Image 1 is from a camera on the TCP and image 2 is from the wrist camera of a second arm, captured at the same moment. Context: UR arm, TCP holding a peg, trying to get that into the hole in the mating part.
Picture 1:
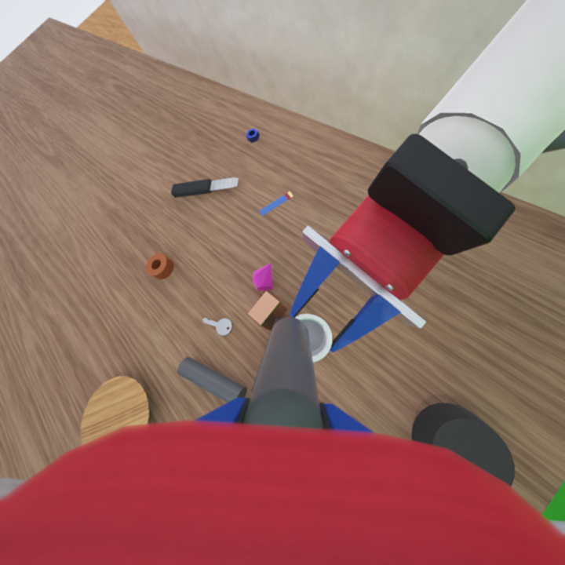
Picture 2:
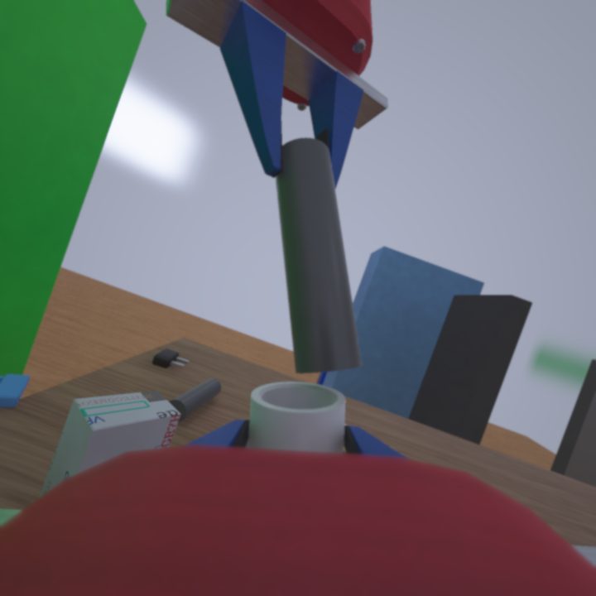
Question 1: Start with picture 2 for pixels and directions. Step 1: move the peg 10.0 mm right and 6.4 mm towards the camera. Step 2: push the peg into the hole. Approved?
Not yet. That move goes the wrong way. Tilt the peg's back end 10° right and 9° towards the camera, pivoting on its leading end. Move the peg 10.0 mm left and 6.4 mm towards the camera. Then slide it straight in.

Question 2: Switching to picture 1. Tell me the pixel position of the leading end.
(289, 335)

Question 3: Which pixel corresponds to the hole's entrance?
(308, 338)

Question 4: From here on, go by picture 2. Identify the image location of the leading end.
(328, 369)

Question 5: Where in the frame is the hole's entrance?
(298, 394)

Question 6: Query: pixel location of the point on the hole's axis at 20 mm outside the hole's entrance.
(301, 334)

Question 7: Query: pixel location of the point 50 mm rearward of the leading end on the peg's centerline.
(311, 239)

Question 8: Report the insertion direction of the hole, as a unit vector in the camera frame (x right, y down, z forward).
[-0.05, 1.00, -0.04]

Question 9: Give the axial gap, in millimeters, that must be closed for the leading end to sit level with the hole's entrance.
7.8 mm

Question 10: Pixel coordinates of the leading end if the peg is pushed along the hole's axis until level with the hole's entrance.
(327, 391)

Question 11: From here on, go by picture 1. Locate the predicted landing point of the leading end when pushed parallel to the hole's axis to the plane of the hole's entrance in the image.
(290, 334)

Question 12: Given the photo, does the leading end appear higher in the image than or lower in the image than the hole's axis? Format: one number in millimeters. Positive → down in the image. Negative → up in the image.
-2.5

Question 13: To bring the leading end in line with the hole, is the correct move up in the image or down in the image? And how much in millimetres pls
Down, 2.5 mm

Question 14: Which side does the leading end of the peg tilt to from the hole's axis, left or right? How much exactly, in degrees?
Left, 1°

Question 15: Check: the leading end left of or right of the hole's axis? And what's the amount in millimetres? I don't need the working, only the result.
Left, 11.6 mm

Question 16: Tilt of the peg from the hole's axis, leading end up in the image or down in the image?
Up

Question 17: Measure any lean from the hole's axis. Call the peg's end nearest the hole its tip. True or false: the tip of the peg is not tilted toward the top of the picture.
False
